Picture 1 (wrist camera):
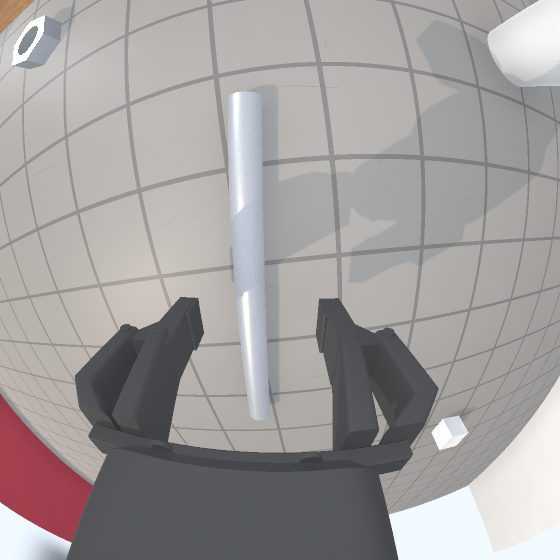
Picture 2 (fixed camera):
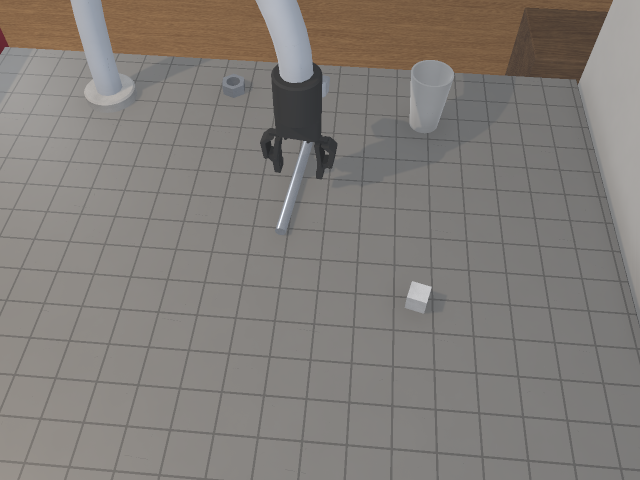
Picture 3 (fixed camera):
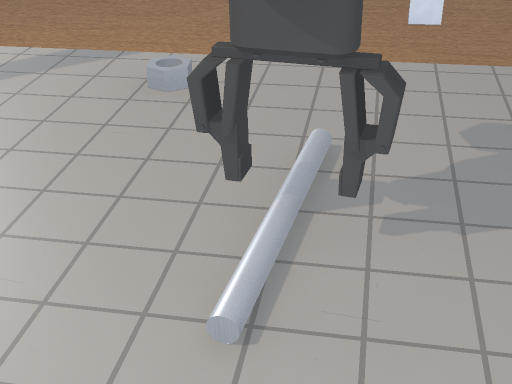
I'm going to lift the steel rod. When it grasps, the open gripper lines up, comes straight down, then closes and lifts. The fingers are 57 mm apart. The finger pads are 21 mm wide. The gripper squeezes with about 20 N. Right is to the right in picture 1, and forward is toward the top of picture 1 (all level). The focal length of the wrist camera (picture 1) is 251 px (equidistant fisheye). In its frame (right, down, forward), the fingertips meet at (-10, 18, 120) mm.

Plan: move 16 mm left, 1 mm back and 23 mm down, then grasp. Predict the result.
It's held firmly, and lifts cleanly.
